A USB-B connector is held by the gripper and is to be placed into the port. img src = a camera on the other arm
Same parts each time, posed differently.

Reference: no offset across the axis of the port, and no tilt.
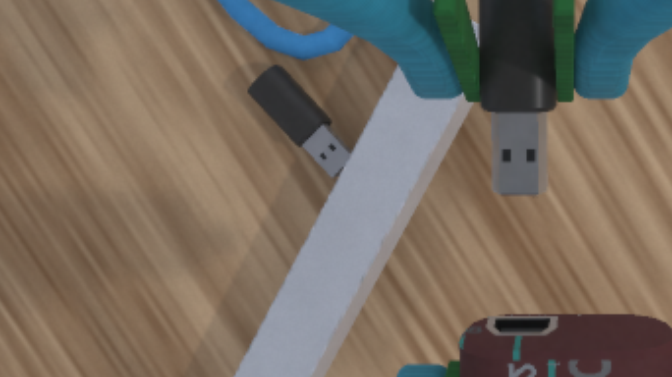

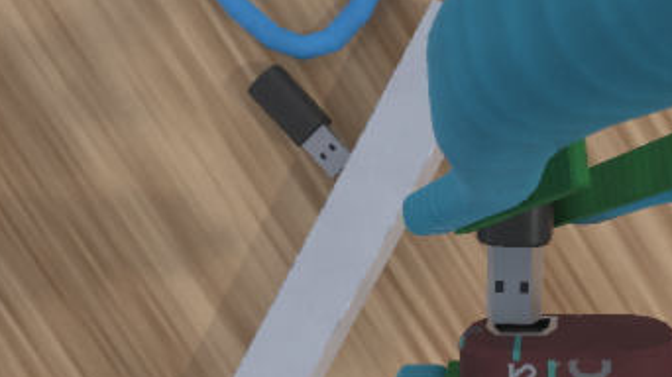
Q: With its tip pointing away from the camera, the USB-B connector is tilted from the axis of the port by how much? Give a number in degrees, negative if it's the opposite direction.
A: 0
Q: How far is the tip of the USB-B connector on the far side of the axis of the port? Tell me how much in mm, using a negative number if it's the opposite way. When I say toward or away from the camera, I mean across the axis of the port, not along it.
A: -2.3
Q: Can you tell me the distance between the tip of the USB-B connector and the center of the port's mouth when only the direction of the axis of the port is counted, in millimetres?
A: 1.9 mm

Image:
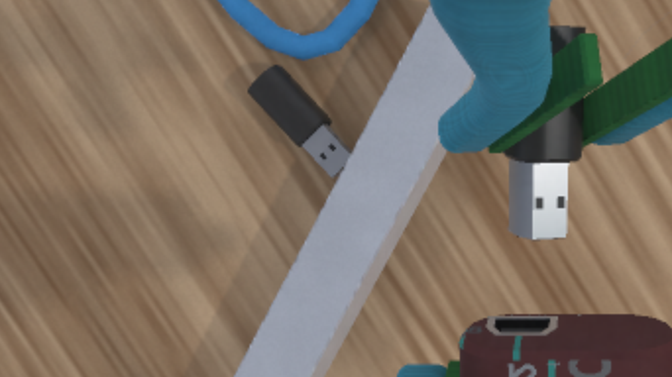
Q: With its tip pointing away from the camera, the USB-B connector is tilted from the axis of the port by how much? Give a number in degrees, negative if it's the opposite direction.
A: 0
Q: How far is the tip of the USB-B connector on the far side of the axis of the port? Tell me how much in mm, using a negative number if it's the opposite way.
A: 7.1
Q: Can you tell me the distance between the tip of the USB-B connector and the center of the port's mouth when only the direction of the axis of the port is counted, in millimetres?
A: 12.6 mm

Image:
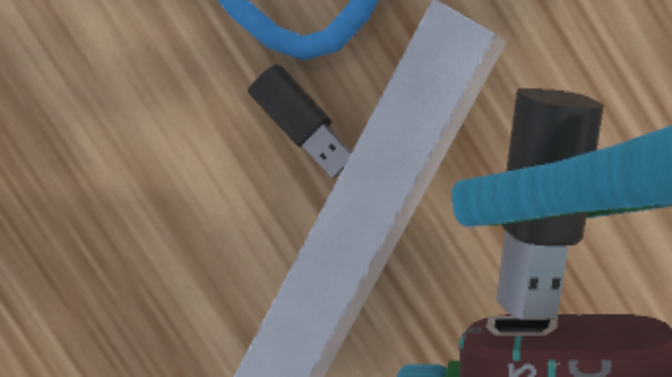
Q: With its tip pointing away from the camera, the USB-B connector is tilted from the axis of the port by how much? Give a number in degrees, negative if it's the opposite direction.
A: 6
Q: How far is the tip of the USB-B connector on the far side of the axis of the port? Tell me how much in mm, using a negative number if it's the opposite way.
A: -4.7
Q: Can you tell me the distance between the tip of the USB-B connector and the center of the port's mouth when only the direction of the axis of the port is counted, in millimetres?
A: 3.7 mm

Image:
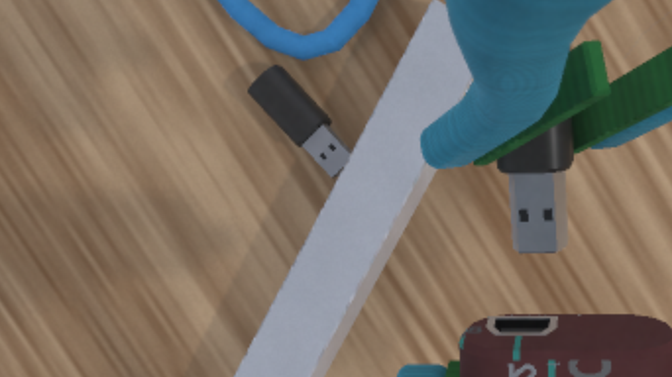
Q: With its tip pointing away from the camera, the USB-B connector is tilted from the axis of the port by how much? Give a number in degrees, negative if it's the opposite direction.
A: 1
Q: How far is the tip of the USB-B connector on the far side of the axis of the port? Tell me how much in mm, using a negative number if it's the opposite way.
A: -1.2
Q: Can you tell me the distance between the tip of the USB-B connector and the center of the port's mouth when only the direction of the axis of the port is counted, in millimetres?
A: 12.4 mm
